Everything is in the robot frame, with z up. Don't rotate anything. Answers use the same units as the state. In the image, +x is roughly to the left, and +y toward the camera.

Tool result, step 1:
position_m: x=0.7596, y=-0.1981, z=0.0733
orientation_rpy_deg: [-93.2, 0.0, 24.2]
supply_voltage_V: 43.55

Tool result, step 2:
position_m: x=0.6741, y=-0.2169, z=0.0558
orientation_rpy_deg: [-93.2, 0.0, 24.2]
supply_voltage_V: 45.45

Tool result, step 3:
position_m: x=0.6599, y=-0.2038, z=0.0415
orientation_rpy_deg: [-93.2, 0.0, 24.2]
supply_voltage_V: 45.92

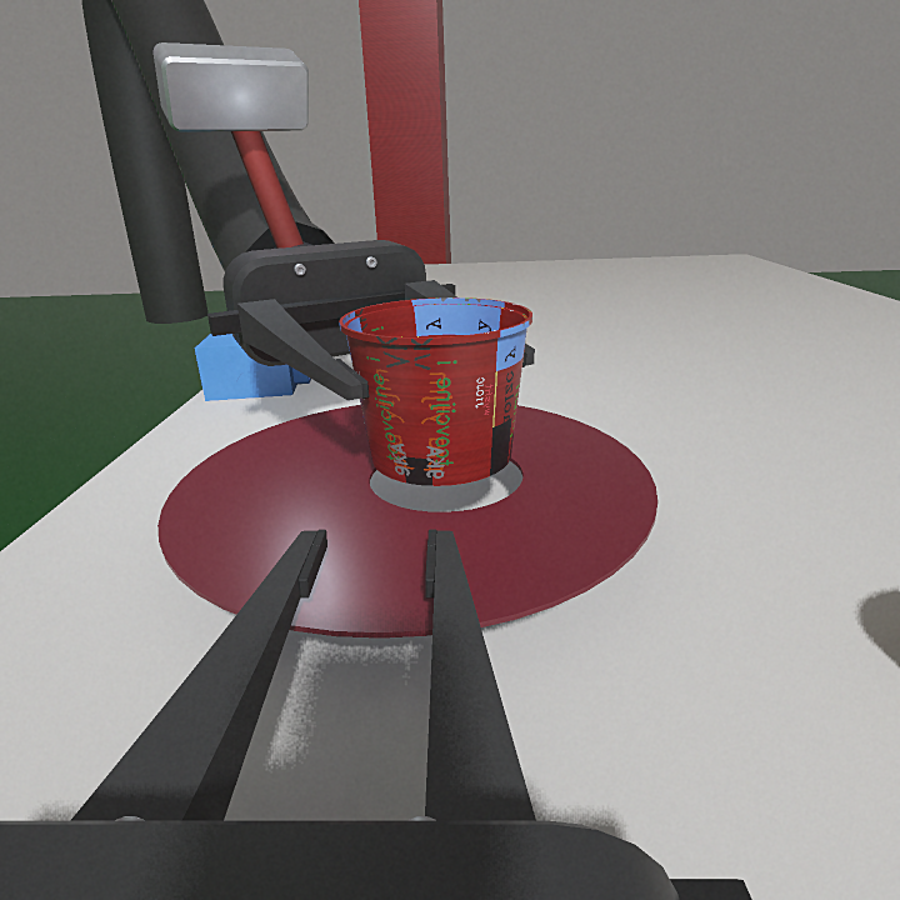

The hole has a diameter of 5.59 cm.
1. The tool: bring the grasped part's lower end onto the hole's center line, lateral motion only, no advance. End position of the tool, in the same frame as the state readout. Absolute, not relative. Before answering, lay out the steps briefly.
Now at x=0.6599, y=-0.2038, z=0.0415
Move by x=-0.0011, y=0.0022, z=0.0000
x: 0.6599 - 0.0011 = 0.6588
y: -0.2038 + 0.0022 = -0.2016
z: 0.0415 + 0.0000 = 0.0415
So: x=0.6588, y=-0.2016, z=0.0415
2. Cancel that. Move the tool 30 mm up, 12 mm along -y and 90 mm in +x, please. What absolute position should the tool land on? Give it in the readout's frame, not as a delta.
x=0.7499, y=-0.2158, z=0.0715
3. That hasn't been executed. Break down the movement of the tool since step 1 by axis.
x=-0.0997, y=-0.0057, z=-0.0318
